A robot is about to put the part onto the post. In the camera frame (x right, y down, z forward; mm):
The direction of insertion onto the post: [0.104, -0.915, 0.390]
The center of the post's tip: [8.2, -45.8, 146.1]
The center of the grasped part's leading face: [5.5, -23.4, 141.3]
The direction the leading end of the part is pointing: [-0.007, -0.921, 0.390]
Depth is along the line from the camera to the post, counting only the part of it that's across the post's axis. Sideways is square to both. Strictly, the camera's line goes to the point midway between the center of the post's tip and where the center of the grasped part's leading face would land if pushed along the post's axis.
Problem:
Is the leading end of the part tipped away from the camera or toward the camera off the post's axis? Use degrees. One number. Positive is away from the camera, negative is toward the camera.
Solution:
0
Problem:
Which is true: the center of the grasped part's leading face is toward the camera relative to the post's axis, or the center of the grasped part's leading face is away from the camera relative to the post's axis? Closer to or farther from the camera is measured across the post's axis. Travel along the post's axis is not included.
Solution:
away
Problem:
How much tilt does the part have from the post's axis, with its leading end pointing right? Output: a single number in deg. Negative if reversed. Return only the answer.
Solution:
-6
